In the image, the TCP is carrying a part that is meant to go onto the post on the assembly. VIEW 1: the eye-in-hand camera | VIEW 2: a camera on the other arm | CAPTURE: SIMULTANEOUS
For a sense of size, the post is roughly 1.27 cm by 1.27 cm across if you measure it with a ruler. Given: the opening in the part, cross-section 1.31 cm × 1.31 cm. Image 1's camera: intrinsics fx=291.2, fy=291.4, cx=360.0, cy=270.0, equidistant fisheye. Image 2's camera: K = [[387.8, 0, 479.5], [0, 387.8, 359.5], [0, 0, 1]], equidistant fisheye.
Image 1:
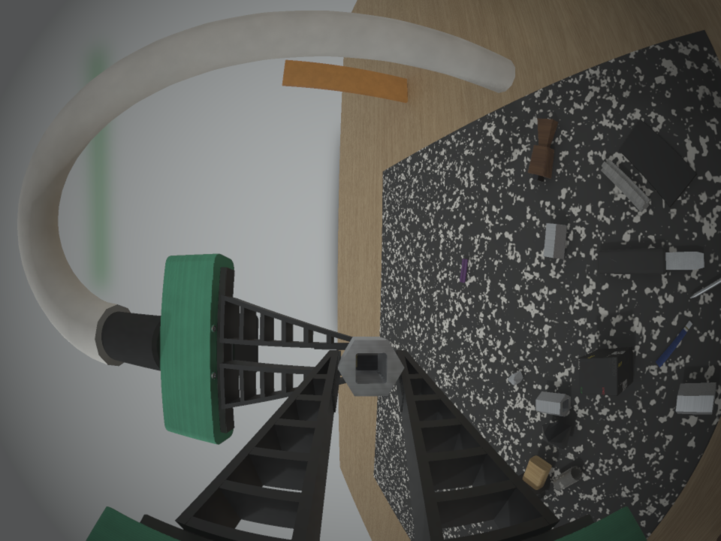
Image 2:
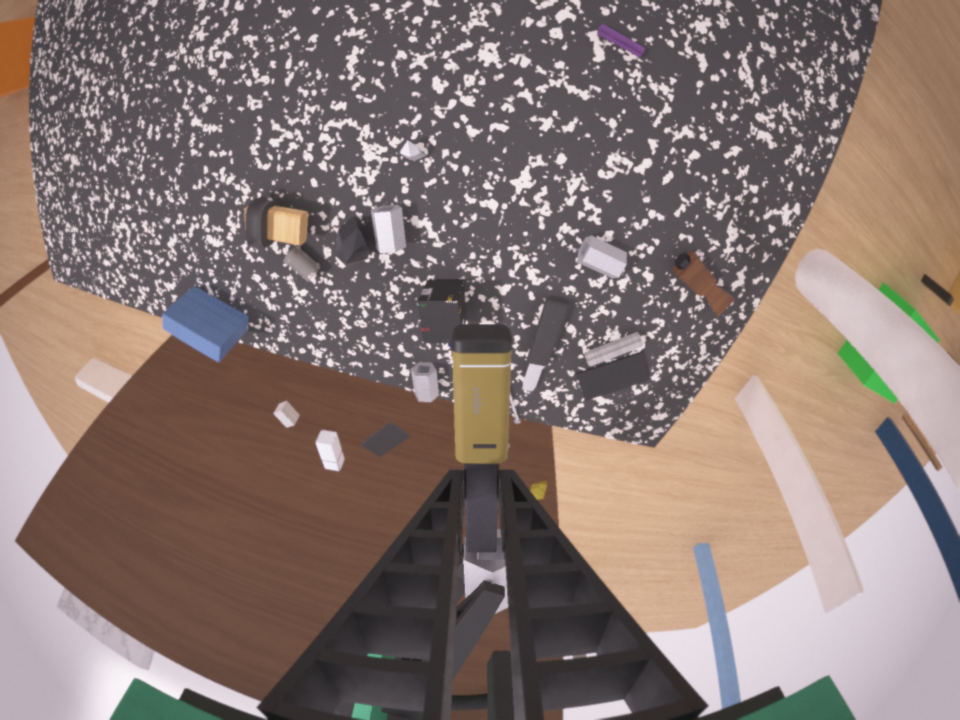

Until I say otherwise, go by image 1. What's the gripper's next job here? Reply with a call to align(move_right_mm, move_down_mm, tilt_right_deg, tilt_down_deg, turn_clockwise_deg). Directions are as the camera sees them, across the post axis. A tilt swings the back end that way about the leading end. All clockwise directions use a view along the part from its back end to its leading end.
align(1.6, 4.6, -2, 0, 0)

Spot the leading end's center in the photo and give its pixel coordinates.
(365, 358)

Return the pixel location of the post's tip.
(368, 366)

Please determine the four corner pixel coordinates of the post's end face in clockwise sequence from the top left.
(357, 354), (380, 354), (380, 377), (356, 377)

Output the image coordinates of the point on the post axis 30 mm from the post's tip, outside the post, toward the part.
(371, 375)

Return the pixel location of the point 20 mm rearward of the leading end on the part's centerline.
(368, 363)

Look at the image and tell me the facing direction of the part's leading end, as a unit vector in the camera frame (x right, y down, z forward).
[-0.04, 0.19, 0.98]

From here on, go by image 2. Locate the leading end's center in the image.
(491, 548)

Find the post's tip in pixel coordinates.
(481, 542)

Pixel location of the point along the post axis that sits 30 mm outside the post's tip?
(481, 581)

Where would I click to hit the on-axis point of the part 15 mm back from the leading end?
(491, 568)

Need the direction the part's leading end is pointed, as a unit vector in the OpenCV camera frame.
[0.00, -0.92, -0.38]

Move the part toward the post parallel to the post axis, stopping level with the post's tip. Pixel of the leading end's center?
(491, 544)

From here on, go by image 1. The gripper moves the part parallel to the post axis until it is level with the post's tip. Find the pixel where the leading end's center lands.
(365, 358)
